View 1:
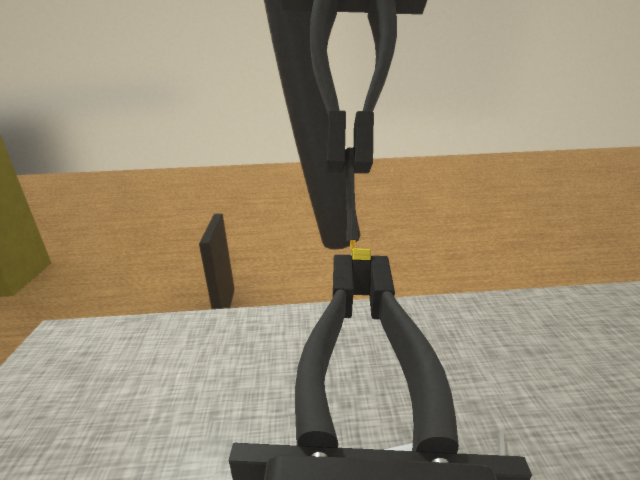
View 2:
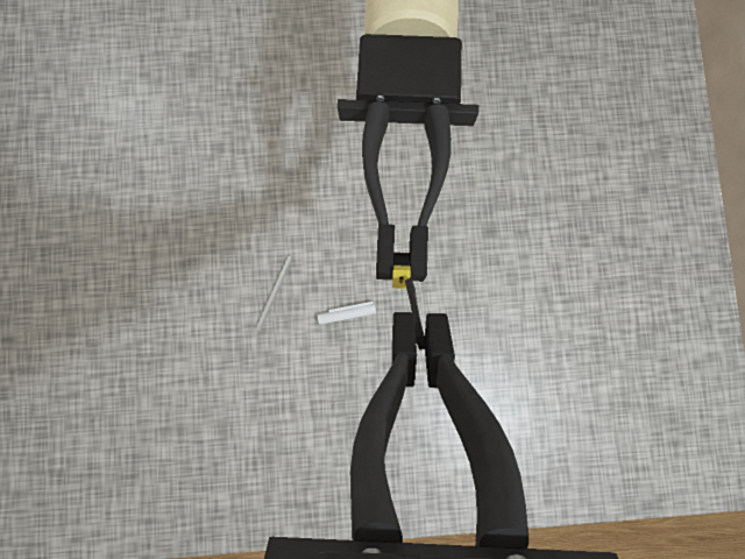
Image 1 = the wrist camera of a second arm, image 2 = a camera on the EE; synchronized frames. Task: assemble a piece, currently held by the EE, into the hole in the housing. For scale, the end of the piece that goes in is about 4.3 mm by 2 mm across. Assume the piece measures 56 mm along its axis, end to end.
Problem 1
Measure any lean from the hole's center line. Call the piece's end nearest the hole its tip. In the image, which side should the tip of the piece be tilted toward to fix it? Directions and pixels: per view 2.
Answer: Right

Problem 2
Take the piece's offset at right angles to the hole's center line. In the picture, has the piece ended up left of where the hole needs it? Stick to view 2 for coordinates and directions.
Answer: No
